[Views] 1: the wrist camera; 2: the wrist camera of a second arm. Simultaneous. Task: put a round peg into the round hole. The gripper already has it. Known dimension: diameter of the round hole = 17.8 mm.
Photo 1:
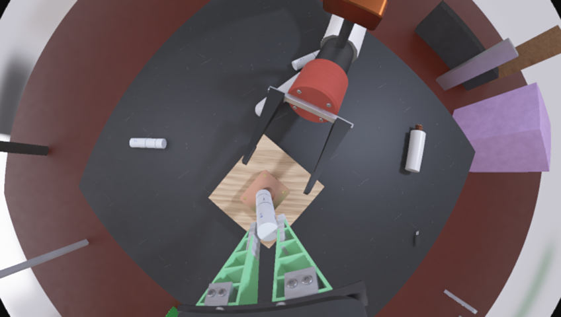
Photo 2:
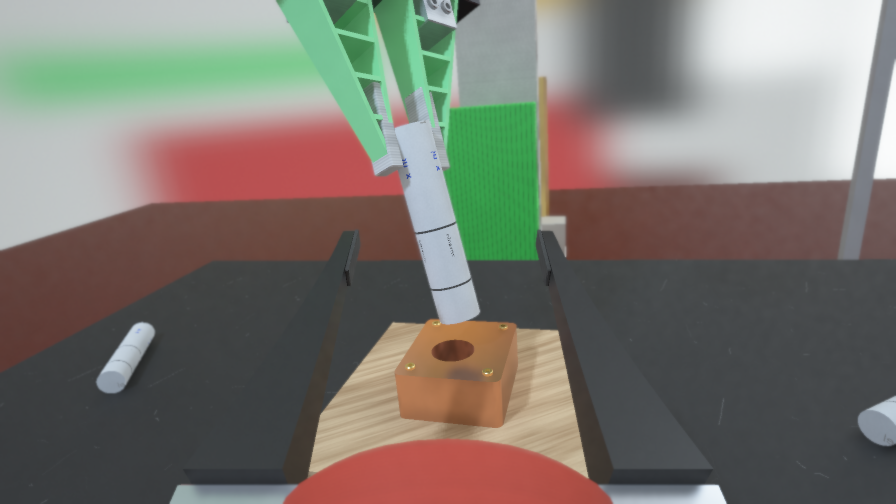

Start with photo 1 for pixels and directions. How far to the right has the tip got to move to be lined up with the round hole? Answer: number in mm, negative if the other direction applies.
4.4

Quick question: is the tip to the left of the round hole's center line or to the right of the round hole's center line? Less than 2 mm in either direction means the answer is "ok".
left

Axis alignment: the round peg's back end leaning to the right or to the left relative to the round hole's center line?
right

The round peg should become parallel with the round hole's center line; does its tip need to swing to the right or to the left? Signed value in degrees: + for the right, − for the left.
6

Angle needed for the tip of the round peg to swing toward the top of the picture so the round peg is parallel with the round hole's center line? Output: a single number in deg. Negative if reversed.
-12

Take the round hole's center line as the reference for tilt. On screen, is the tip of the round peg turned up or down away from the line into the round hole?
up
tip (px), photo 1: (263, 196)
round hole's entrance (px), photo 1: (267, 194)
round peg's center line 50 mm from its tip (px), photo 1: (266, 216)
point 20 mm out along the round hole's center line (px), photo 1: (267, 197)
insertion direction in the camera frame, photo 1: [-0.03, 0.04, 1.00]
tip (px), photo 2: (459, 316)
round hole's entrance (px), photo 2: (452, 350)
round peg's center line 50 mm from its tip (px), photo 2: (427, 196)
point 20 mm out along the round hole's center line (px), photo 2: (449, 305)
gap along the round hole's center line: 14.1 mm
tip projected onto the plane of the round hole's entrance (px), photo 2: (462, 347)
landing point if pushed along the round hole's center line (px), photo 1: (264, 194)

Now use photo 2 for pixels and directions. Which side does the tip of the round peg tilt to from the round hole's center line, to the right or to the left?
right

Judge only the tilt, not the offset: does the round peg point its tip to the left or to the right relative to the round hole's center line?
right
